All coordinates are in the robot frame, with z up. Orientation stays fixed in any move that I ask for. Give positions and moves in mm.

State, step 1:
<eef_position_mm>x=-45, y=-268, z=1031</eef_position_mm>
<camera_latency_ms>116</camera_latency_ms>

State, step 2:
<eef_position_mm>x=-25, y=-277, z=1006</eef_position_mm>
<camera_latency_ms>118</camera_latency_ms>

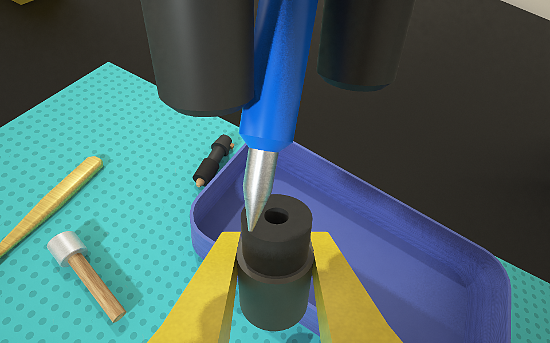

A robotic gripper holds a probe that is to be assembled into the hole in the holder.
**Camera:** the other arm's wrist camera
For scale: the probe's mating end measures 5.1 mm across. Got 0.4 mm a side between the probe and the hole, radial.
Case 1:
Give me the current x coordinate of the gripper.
-25
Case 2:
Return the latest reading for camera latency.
118 ms
